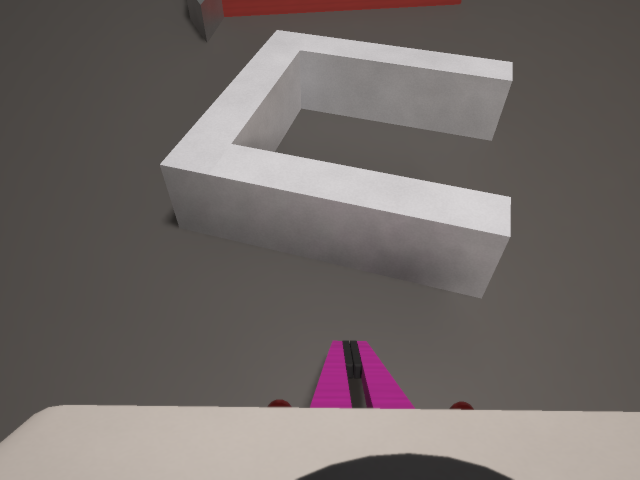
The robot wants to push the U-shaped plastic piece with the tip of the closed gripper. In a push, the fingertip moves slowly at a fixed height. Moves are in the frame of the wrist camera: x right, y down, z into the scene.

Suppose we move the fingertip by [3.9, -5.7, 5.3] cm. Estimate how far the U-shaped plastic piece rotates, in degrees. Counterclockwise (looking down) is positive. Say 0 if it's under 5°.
23

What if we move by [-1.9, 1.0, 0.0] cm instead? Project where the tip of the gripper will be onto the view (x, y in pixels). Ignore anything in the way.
[288, 378]

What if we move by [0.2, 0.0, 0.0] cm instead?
[357, 346]
